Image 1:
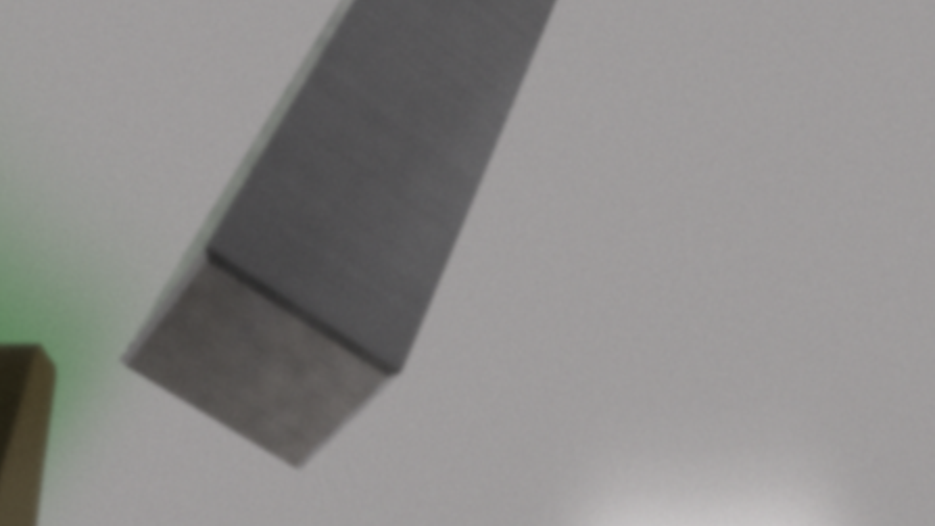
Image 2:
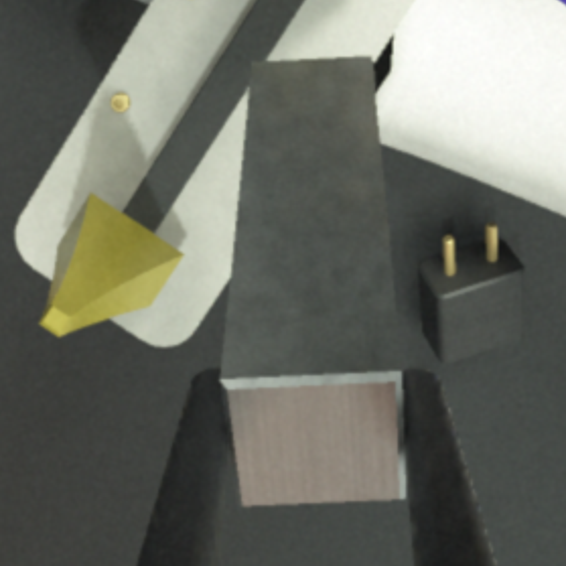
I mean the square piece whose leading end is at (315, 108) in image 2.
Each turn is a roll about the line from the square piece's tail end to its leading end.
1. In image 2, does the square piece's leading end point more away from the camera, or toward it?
Away
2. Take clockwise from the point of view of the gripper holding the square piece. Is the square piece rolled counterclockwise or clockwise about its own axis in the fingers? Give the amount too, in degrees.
4° counterclockwise
